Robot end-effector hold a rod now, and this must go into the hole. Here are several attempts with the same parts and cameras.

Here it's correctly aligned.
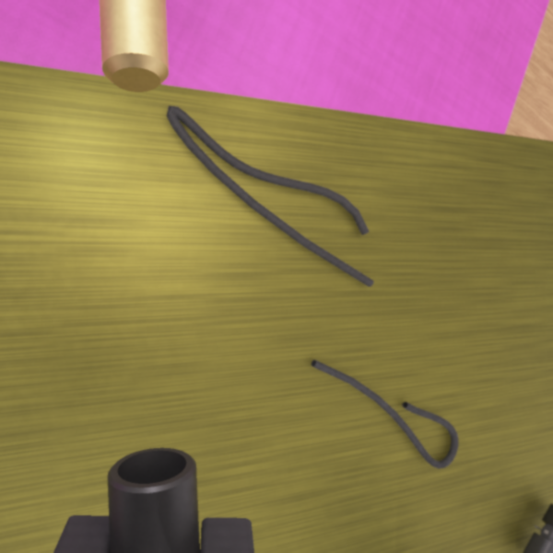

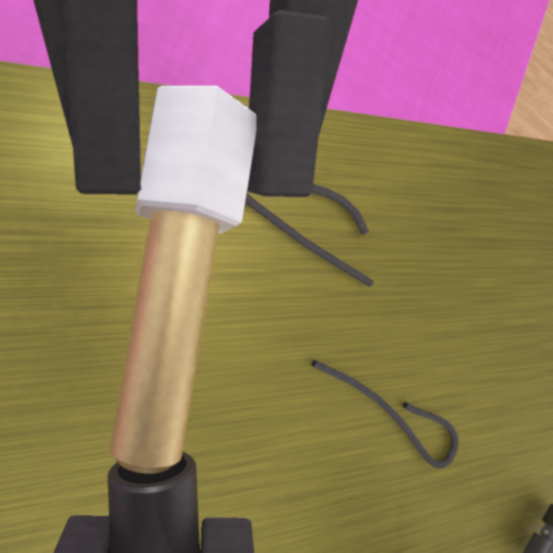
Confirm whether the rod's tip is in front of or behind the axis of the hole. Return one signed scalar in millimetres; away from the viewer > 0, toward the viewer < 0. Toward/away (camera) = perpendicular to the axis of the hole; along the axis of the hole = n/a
-4.5
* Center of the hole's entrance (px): (152, 465)

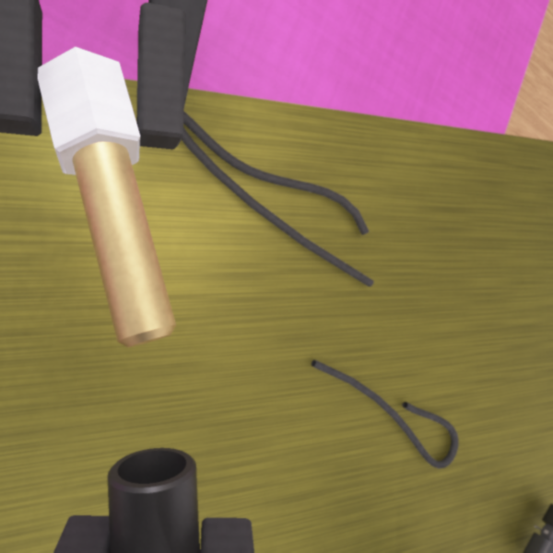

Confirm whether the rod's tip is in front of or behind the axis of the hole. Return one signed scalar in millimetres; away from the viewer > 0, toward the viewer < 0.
4.6
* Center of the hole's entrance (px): (152, 465)

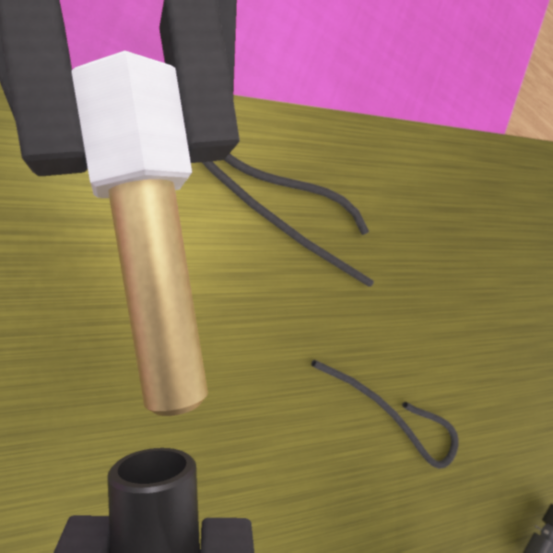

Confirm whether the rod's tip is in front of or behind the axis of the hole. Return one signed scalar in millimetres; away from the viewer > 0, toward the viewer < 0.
0.5
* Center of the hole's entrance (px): (152, 465)

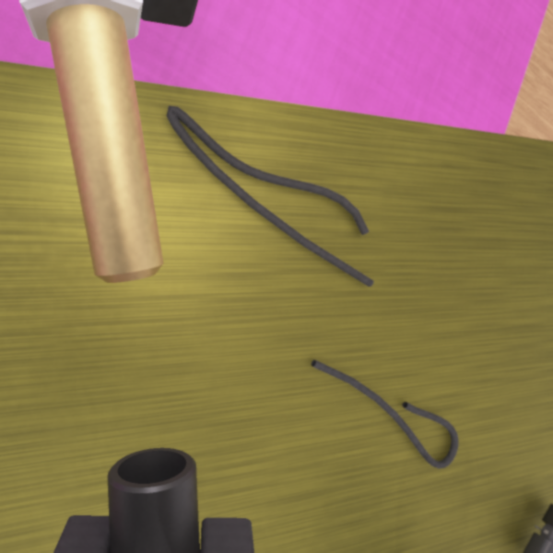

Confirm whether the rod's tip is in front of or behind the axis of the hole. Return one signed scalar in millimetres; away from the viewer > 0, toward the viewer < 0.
-1.8
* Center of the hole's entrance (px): (152, 465)

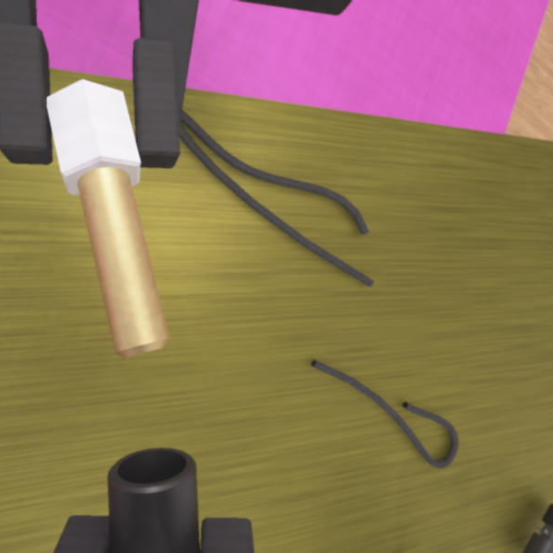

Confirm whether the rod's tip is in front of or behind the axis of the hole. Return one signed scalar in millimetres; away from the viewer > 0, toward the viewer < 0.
9.3
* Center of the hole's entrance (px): (152, 465)

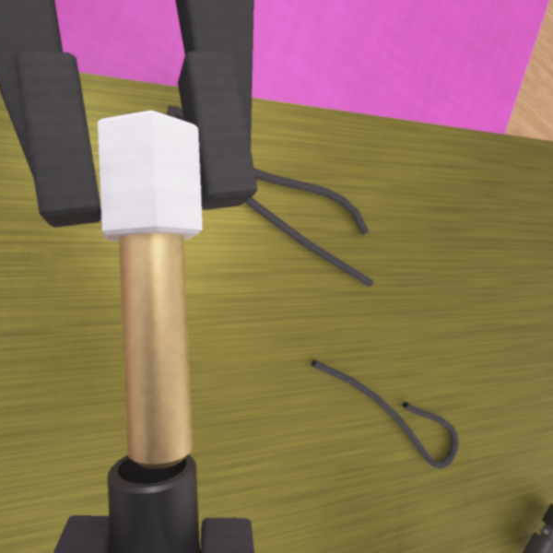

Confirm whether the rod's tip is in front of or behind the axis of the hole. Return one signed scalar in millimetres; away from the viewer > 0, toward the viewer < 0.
0.7
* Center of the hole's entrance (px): (152, 465)

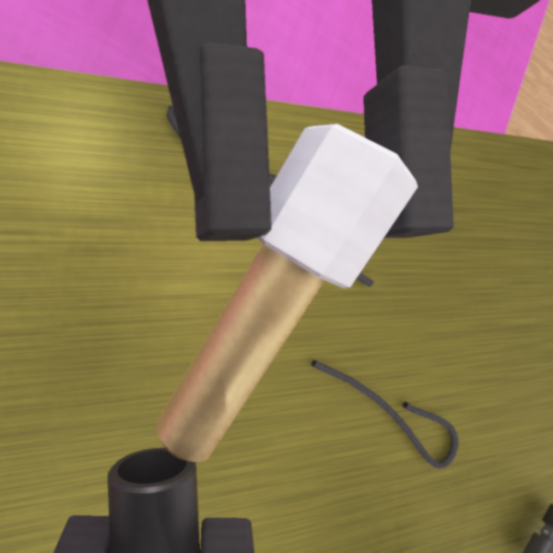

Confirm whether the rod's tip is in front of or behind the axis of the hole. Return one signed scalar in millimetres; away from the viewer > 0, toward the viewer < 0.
1.7
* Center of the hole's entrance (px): (152, 465)
